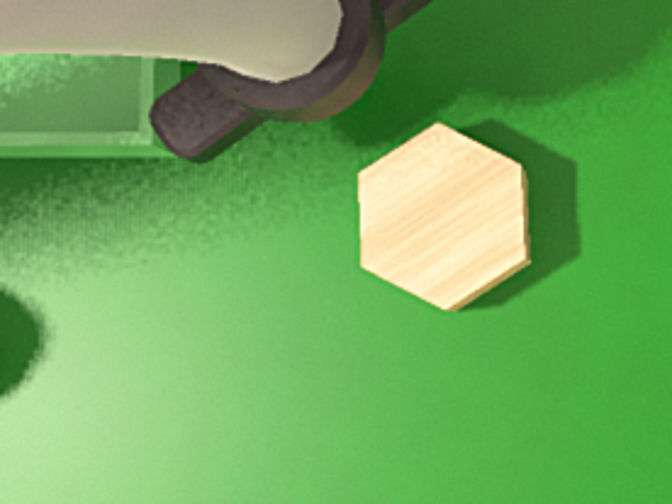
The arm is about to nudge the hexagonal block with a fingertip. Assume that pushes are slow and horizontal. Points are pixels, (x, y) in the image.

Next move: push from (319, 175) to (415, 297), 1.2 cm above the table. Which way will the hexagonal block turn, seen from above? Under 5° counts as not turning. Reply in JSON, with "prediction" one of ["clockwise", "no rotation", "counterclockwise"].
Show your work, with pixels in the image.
In the image, it goes mostly down.
The center of mass is at (445, 218).
The push's line passes left of the center of mass.
Pushing down, left of the center of mass, turns it counterclockwise.
Answer: {"prediction": "counterclockwise"}
